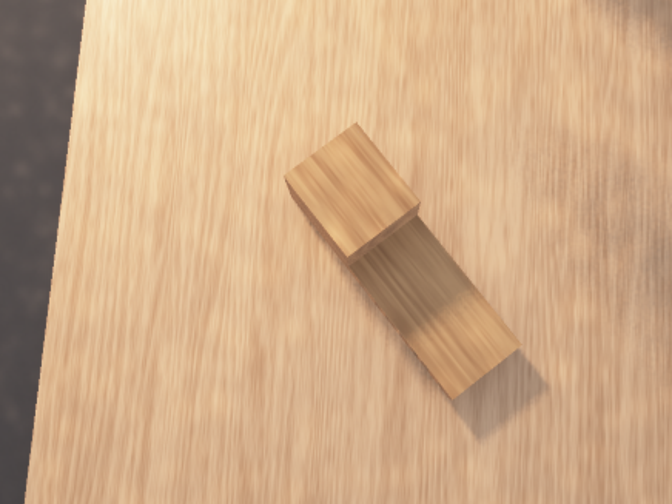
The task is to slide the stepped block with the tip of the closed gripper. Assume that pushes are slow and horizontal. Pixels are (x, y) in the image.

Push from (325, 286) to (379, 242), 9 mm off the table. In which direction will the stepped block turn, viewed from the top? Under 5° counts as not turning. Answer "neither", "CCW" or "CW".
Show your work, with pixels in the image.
In the image, it goes mostly right.
The center of mass is at (382, 238).
The push's line passes through the center of mass.
Pushing right, through the center of mass, slides it with almost no turn.
Answer: neither
